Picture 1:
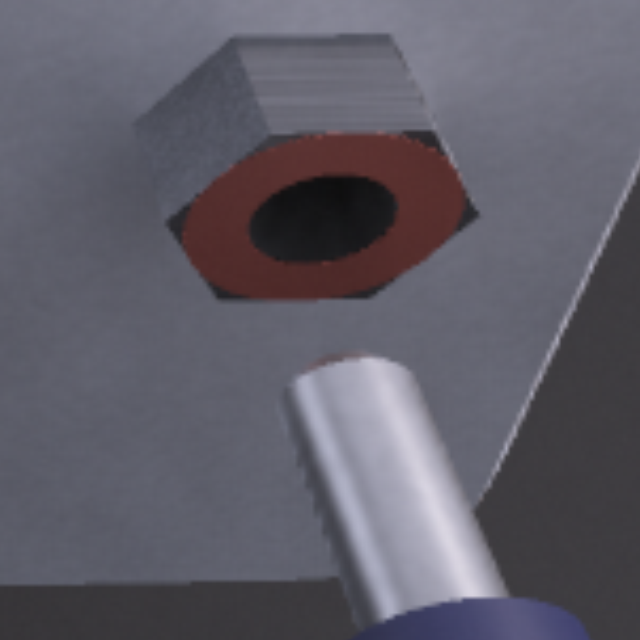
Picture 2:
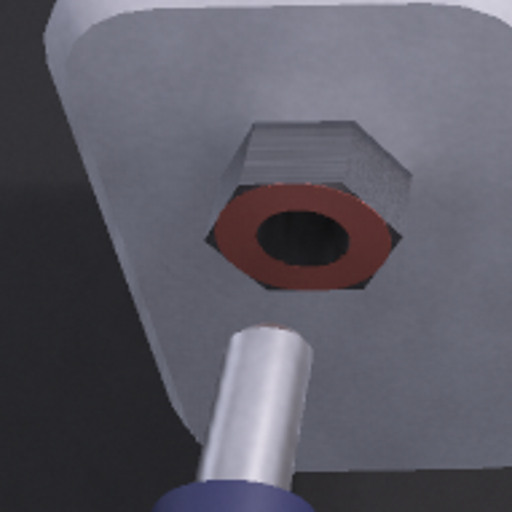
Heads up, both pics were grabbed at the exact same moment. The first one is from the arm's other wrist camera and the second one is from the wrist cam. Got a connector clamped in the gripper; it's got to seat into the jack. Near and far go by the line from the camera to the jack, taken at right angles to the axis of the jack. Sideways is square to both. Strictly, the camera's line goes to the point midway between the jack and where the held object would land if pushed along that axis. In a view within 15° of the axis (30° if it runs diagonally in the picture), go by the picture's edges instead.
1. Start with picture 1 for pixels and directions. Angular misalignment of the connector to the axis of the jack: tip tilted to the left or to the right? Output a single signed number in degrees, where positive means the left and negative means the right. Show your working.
Tip at (339, 378)
10 mm back along its center line: (442, 634)
If it were straight, that would be at (437, 634)
The difference has a component of 3.9 px to the right
At about 28.42 px/mm, that's 3.9 / 28.42 = 0.1 mm
Its rear end leans asin(0.1 / 10) = 1° that way, so its tip points to the left
Answer: 1
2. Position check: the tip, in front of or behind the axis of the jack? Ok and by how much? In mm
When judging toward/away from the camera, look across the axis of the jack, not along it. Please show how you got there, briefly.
Picture 1: tip at (339, 378), jack at (322, 219)
Picture 2: tip at (271, 340), jack at (303, 238)
Let g be the gap along the axis, d the offset away from picture 1's camera, and s the offset to the right in picture 1
s ≈ -1.7 mm
In picture 1 it looks 5.8 mm out along the axis: 0.85 g + 0.53 d + 0.01 s = 5.8
In picture 2 it looks -0.7 mm across the axis (right is positive): 0.64 d + 0.77 s = -0.7
Solving: g = 6.3 mm, d = 1.0 mm
Answer: behind, 1.0 mm
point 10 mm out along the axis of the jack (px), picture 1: (414, 445)
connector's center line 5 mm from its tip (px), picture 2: (256, 417)
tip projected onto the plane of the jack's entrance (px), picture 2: (289, 253)
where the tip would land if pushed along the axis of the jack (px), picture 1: (287, 242)
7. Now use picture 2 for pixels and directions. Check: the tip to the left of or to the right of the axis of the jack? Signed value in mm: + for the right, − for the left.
-0.7
